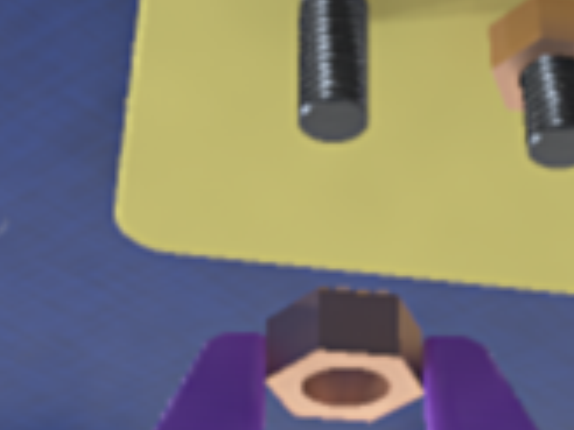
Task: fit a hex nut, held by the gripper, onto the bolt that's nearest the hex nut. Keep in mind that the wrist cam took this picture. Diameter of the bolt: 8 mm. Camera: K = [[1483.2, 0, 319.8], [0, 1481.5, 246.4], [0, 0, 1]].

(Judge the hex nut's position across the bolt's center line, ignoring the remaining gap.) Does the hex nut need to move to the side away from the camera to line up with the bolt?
Yes
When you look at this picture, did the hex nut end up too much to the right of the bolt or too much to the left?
right
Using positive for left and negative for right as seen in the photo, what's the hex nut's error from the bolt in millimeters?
-1.2 mm
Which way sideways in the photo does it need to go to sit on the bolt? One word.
left
